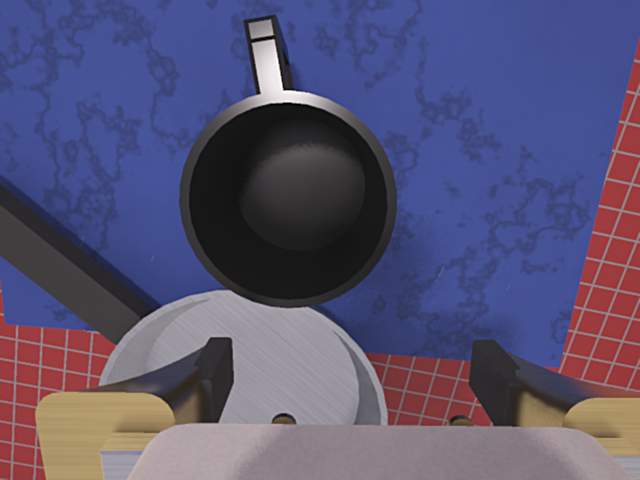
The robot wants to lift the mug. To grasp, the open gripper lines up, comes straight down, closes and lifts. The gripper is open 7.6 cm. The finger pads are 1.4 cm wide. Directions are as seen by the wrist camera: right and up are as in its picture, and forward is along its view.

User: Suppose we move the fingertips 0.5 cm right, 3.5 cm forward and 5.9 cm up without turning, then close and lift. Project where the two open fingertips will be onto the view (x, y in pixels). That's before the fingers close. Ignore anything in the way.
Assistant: (264, 190) and (450, 191)

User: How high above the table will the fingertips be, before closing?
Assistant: 5.7 cm

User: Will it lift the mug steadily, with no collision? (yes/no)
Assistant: yes

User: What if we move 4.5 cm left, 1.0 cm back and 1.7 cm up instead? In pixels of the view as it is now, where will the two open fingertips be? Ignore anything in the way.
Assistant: (74, 312) and (330, 315)
